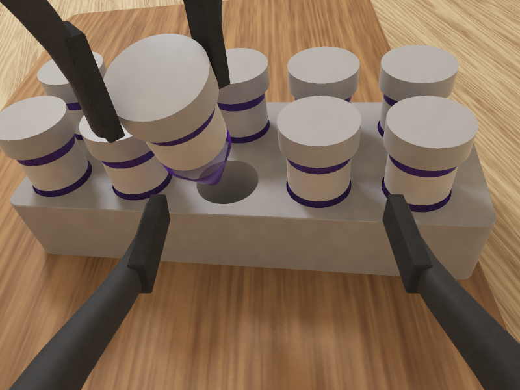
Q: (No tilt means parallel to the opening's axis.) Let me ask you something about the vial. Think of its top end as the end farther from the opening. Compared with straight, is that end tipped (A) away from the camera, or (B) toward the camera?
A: B

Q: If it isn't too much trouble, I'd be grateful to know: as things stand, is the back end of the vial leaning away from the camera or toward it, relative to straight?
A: Toward

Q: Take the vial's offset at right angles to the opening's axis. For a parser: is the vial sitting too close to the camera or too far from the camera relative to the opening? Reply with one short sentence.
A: It is too close to the camera.

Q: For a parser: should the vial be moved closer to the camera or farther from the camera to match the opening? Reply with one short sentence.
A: It should be moved farther from the camera.

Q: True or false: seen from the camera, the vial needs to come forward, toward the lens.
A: False

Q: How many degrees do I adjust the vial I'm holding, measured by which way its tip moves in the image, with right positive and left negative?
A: -8°

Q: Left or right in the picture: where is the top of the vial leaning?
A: Left

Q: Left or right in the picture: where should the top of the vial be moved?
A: Right

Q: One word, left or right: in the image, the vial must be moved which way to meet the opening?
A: right

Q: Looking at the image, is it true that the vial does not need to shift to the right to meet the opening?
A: No

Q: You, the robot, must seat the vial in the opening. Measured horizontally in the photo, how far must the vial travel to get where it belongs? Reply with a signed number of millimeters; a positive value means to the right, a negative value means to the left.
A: +6 mm
